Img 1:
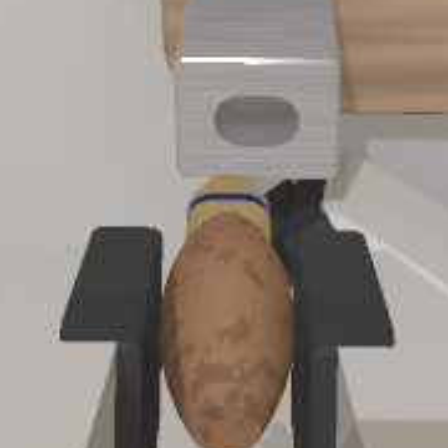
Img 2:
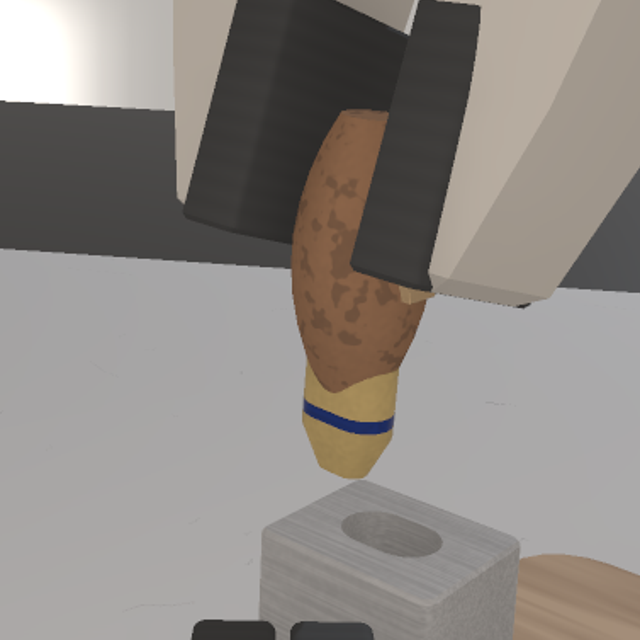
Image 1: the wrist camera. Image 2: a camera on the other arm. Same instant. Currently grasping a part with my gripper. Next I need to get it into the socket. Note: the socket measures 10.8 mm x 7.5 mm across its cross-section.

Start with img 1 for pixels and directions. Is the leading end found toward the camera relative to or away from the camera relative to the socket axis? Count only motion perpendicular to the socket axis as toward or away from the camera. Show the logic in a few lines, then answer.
Img 1: leading end at [229, 186], socket at [256, 121]
Img 2: leading end at [343, 467], socket at [391, 533]
Let g be the gap along the axis, d the offset away from img 1's camera, and s the offset to the right in img 1
s ≈ -2.8 mm
In img 1 it looks 7.9 mm out along the axis: 0.54 g + 0.84 d + 0.02 s = 7.9
In img 2 it looks 5.8 mm out along the axis: 0.89 g - 0.35 d - 0.28 s = 5.8
Solving: g = 7.5 mm, d = 4.7 mm
Final answer: Away
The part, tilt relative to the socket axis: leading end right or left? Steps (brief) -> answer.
Leading end at [229, 186]
30 mm back along its center line: [226, 384]
If it were straight, that would be at [211, 384]
The difference has a component of 14.7 px right
At about 10.75 px/mm, that's 14.7 / 10.75 = 1.4 mm
Its back end leans asin(1.4 / 30) = 3° that way, so its leading end points left
Final answer: Left
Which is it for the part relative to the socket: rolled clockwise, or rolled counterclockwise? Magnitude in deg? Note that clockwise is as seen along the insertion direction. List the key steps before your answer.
Across its leading end, its midline runs from [207, 186] to [251, 187]
Matched to the socket, that would run from [207, 186] to [251, 186]
So it's rolled about 2° clockwise
Final answer: Clockwise, 2°
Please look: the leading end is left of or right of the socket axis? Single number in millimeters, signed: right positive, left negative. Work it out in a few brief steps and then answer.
Leading end at [229, 186], socket at [256, 121]
Gap along the axis ≈ 7.5 mm
Pushed straight in, it lands at [232, 151]
Its miss has a component of 22.0 px left
Scale that way ≈ 7.84 px/mm
Offset = 22.0 / 7.84 = 2.8 mm
Final answer: -2.8
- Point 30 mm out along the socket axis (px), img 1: [247, 289]
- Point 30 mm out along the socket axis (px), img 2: [408, 243]
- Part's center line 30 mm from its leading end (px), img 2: [369, 169]
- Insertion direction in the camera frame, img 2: [-0.04, 0.98, 0.20]
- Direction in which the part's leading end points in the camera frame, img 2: [-0.07, 0.97, 0.23]
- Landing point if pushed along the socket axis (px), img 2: [339, 537]
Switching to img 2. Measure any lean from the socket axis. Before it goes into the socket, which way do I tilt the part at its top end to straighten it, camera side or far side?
Far side
